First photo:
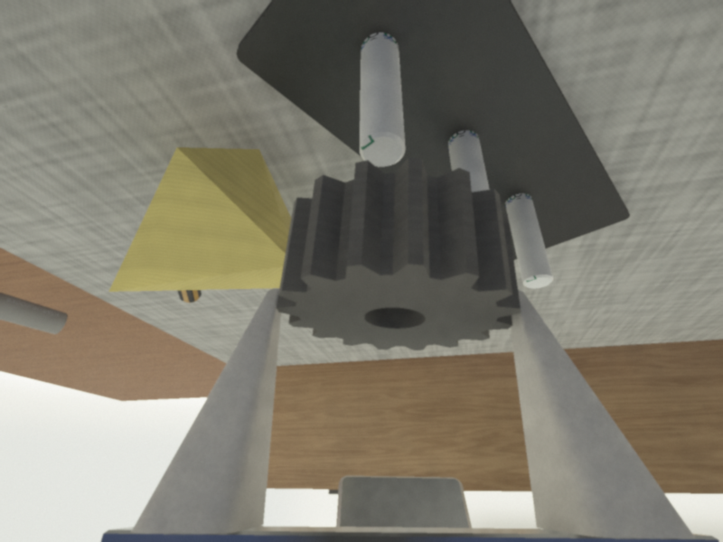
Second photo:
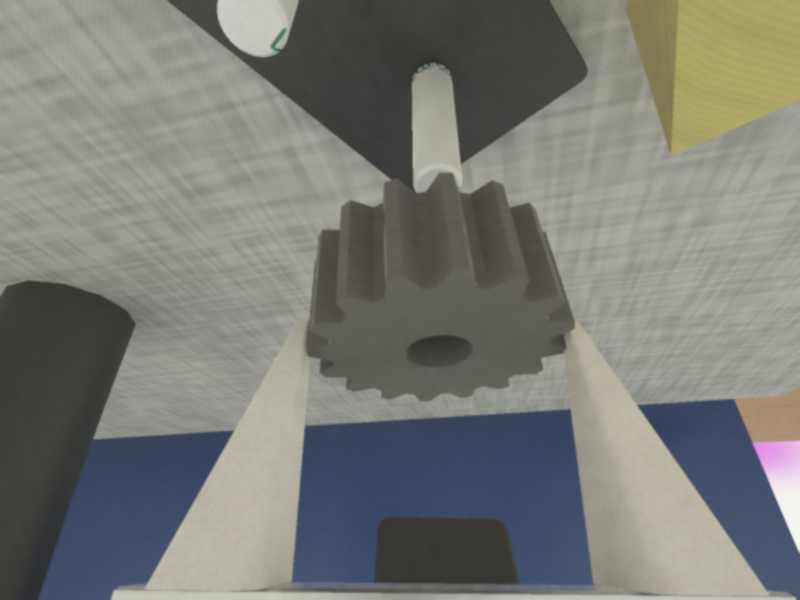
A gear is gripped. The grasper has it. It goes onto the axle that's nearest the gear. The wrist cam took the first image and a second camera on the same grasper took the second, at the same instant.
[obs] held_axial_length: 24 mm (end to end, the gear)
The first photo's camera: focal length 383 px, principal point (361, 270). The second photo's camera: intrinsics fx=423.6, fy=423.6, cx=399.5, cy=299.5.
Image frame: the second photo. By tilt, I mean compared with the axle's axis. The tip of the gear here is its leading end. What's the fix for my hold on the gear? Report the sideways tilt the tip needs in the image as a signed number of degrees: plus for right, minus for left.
3°

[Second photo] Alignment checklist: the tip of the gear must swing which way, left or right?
right

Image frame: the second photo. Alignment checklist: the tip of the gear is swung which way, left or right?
left

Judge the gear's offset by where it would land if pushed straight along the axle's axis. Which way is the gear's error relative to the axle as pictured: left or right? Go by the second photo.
Left

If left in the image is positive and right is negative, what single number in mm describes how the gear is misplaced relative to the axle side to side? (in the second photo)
+3.0 mm

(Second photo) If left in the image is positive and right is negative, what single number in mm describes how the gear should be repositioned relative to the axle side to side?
-3.0 mm

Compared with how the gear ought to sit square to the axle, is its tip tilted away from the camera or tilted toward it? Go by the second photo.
Away from the camera

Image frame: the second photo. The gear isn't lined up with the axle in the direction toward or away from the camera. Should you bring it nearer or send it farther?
Farther

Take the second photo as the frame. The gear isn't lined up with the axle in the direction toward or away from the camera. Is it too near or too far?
Too near
